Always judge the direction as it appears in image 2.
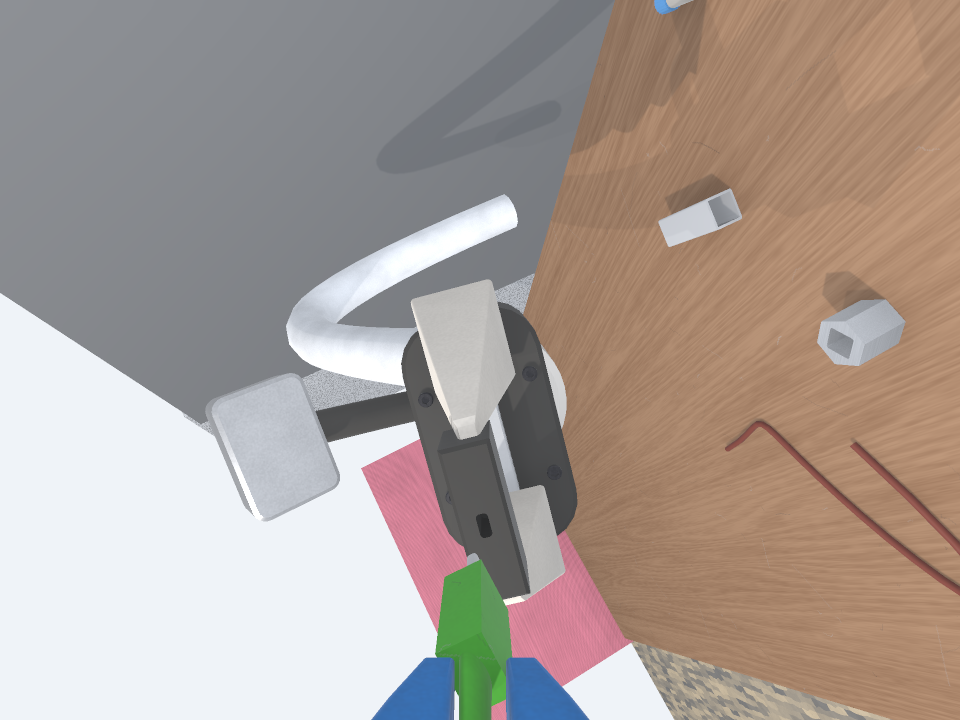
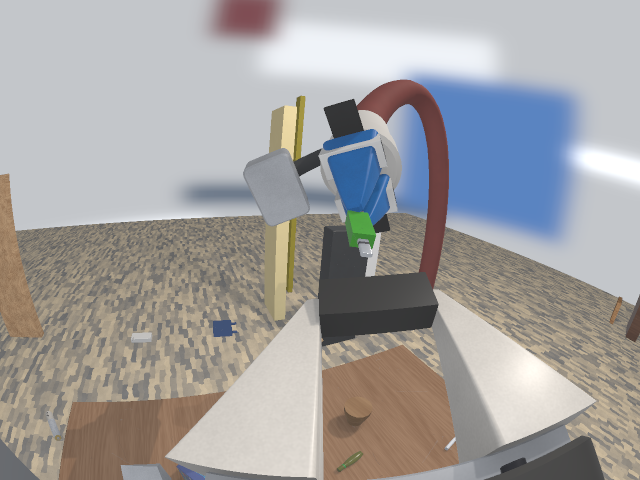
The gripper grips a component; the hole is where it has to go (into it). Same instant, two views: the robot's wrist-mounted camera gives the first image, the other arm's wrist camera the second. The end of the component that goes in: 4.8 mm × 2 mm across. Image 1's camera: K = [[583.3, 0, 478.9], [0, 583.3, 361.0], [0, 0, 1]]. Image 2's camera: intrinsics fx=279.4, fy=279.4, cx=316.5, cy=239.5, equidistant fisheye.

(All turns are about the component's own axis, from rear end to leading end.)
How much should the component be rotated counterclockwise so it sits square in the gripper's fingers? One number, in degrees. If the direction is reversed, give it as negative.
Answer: 27

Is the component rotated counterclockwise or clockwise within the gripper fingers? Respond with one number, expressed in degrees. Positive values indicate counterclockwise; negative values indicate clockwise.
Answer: -27
